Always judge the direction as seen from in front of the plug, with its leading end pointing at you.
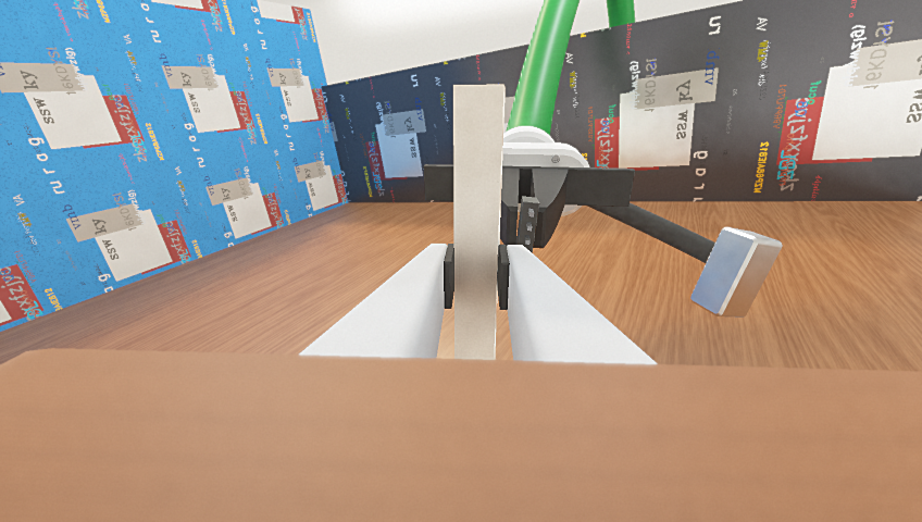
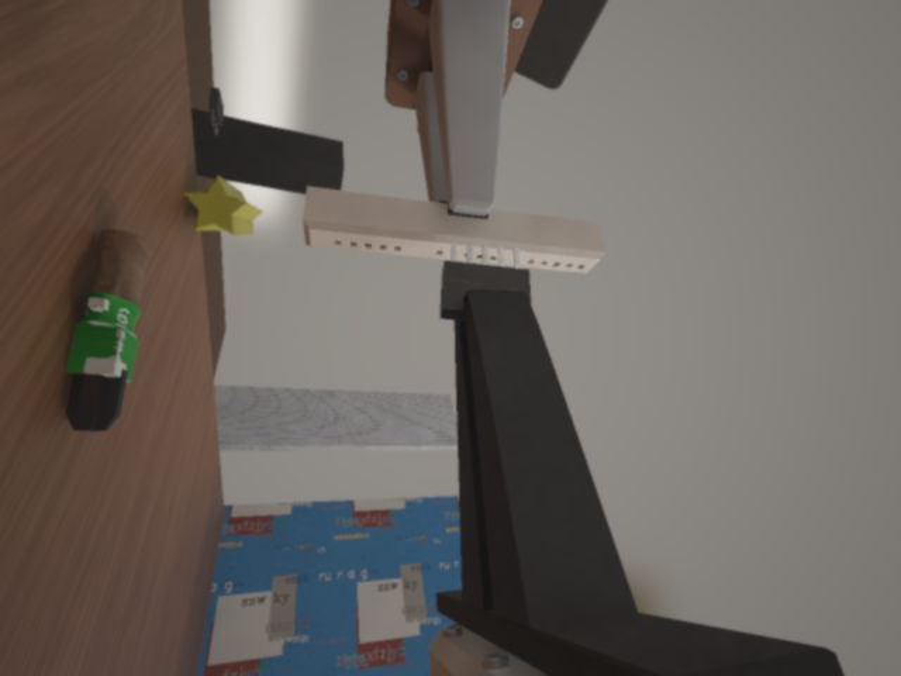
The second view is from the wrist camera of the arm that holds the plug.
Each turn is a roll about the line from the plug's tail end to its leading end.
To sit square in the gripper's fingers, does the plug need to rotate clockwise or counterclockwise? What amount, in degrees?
Counterclockwise, 4.4°
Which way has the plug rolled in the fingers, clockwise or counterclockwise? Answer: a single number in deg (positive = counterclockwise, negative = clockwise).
-4.4
